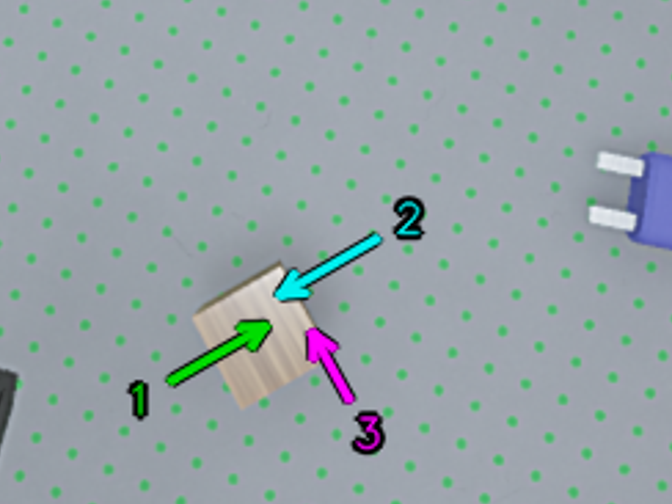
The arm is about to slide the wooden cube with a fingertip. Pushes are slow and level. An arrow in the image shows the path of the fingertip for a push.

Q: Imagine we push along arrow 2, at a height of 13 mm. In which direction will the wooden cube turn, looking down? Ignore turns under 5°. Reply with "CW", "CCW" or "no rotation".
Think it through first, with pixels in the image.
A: The push goes from (376, 239) to (280, 294).
In the image, it goes mostly left.
The center of mass is at (262, 329).
The push's line passes above the center of mass.
Pushing left, above the center of mass, turns it counterclockwise.
Answer: CCW
